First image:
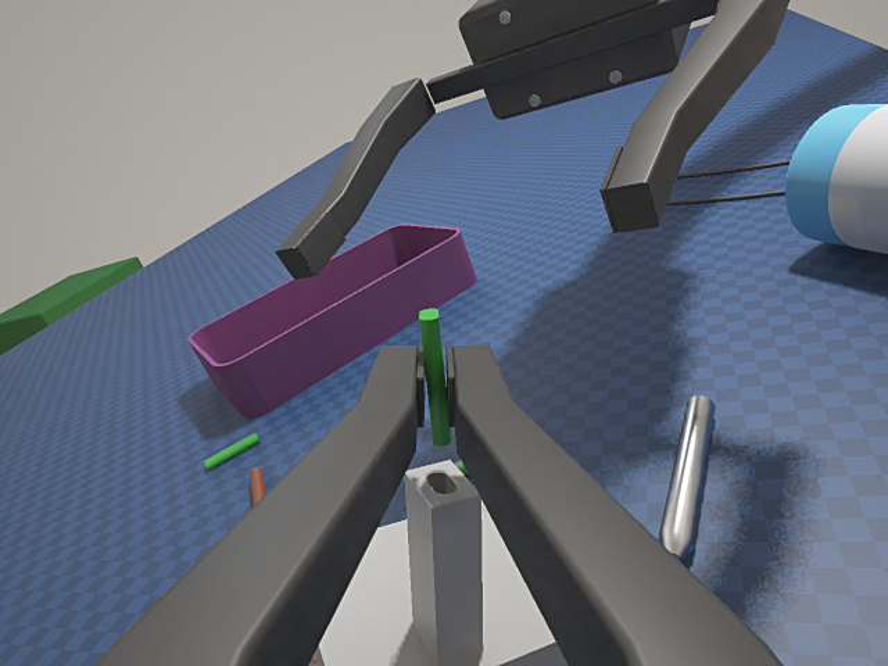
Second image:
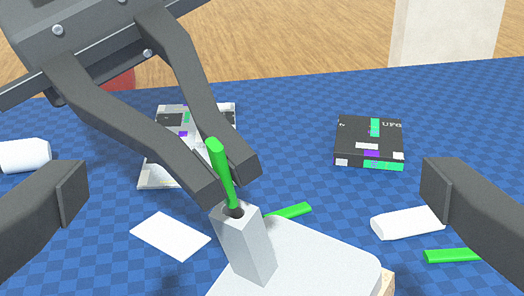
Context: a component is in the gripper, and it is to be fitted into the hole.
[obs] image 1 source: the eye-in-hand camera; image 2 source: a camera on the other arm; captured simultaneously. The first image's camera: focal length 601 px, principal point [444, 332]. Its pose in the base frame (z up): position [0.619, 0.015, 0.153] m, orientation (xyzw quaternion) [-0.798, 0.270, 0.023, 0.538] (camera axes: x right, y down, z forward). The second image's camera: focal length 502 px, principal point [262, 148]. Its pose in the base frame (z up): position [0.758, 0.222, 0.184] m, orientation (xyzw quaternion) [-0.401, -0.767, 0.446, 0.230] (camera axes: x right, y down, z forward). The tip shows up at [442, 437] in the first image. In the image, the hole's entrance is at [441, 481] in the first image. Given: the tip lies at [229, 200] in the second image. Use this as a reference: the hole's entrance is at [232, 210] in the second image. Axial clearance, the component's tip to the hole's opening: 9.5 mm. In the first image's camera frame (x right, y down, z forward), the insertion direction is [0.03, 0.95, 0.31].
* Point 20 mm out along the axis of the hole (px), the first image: [438, 400]
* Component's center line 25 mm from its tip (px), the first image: [430, 331]
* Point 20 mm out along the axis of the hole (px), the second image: [219, 177]
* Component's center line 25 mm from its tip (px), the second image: [216, 152]
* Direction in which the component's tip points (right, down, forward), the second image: [0.13, 0.71, 0.69]
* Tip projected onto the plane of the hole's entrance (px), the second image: [235, 216]
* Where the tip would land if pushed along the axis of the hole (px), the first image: [443, 474]
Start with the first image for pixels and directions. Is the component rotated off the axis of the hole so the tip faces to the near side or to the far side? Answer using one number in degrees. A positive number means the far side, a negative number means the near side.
-1
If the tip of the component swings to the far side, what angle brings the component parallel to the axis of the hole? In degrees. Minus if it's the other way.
1
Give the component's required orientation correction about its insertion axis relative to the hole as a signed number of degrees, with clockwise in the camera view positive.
-23°
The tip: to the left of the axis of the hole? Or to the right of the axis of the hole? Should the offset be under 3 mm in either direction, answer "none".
none
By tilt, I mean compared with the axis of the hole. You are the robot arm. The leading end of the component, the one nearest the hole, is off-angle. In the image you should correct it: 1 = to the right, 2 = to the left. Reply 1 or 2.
2
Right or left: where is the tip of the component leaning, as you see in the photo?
right
